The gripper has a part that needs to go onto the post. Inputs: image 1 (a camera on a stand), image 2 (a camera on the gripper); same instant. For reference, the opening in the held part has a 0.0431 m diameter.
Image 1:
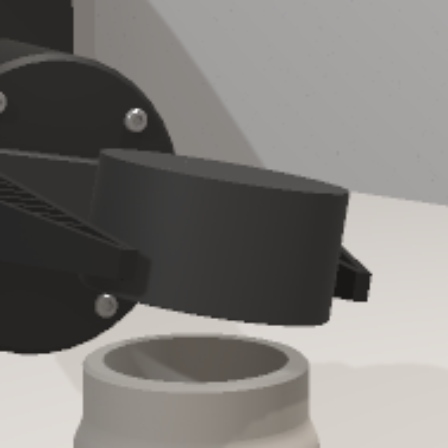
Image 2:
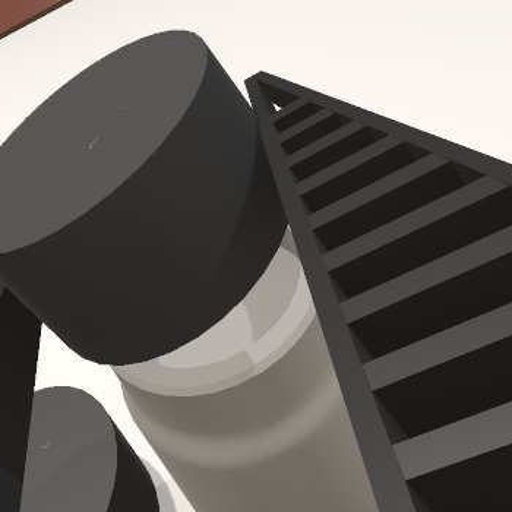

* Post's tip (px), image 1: (195, 359)
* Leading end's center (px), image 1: (203, 299)
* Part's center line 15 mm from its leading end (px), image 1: (216, 220)
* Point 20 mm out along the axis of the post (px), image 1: (194, 254)
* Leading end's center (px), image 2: (166, 230)
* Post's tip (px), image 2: (201, 274)
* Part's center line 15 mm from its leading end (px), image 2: (114, 169)
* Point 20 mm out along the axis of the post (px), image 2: (155, 188)
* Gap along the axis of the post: 11 mm
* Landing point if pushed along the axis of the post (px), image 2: (191, 276)
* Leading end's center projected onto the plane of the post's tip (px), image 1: (204, 358)

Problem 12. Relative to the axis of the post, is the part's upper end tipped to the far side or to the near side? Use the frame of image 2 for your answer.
Far side

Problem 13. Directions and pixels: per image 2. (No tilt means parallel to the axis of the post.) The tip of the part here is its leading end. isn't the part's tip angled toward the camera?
yes

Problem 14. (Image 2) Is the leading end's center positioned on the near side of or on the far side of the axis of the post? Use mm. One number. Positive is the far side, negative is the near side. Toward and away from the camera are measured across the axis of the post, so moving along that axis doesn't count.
+1

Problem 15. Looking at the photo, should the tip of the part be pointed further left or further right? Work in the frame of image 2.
It should be pointed further left.

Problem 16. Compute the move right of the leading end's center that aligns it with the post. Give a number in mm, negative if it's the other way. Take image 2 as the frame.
+2

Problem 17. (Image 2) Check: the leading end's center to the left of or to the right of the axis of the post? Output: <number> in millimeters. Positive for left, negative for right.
+2

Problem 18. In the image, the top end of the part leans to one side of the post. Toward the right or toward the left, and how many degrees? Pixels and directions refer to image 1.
Toward the right, 10°

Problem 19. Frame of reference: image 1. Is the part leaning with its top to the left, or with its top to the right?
Top to the right
